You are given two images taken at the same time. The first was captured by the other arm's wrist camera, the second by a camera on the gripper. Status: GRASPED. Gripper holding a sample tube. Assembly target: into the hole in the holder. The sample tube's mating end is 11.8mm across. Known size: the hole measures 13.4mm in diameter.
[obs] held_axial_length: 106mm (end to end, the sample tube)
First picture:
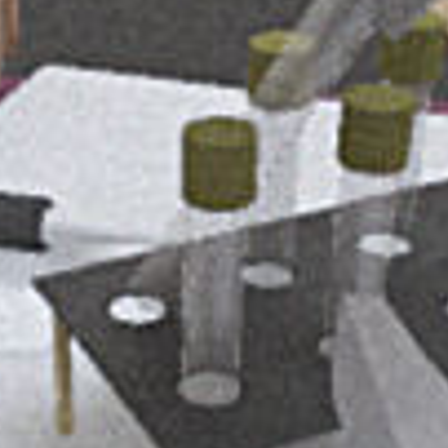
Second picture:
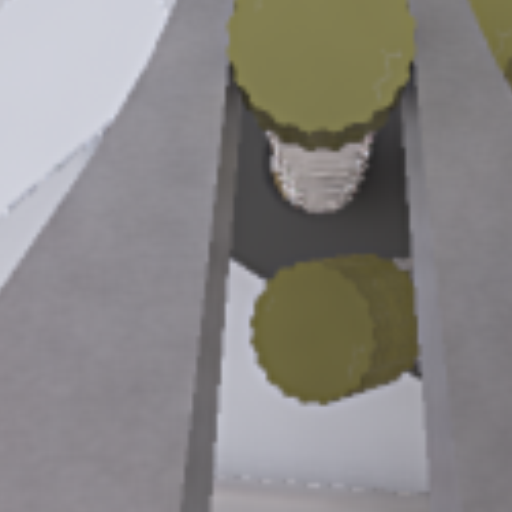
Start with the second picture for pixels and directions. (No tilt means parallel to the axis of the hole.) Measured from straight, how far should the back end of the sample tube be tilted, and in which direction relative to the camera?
28°, away from the camera
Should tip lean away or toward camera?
toward
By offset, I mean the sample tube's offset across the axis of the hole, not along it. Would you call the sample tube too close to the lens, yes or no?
Yes
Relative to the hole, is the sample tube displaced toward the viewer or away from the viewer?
Toward the viewer
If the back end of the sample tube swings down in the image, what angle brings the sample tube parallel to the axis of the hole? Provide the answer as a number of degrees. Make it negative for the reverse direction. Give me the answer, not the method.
6
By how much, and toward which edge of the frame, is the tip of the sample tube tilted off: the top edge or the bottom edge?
6° toward the bottom edge
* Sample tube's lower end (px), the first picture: [151, 298]
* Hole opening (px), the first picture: [137, 304]
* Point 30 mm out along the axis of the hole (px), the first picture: [137, 191]
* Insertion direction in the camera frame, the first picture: [0.02, 0.83, 0.55]
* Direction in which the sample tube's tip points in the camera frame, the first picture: [-0.42, 0.63, 0.65]
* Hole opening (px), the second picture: [305, 165]
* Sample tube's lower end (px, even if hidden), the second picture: [321, 171]
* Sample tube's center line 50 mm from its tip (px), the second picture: [321, 128]
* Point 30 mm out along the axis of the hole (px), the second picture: [198, 169]
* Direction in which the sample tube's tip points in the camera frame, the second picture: [0.01, 0.19, 0.98]
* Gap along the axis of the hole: 4 mm
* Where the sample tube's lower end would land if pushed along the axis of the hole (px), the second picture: [333, 171]
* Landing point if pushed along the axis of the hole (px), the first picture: [151, 312]
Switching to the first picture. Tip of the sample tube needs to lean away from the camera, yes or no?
No
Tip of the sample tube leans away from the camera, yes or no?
Yes
